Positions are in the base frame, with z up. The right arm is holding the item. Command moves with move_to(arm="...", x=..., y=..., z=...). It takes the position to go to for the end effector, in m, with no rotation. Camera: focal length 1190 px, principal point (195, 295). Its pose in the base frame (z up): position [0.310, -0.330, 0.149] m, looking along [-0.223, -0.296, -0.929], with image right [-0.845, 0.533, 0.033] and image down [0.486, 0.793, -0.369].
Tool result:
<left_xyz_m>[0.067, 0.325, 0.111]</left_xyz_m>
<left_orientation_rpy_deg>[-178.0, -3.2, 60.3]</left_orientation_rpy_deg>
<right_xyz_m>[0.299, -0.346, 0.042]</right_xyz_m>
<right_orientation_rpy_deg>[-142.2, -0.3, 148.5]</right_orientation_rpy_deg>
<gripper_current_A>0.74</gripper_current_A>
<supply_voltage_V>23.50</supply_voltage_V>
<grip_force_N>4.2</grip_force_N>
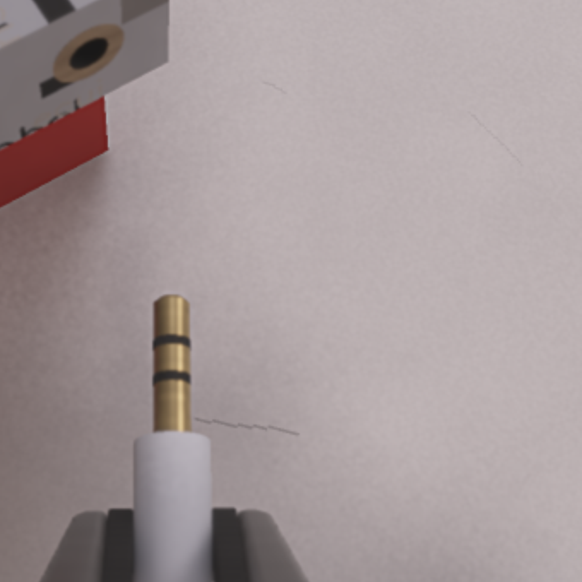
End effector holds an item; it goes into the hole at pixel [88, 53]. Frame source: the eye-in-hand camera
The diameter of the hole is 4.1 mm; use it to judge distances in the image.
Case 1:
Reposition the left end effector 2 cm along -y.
move_to(arm="left", x=0.067, y=0.305, z=0.111)

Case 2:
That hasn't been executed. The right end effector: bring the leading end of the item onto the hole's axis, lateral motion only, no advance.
move_to(arm="right", x=0.296, y=-0.346, z=0.056)
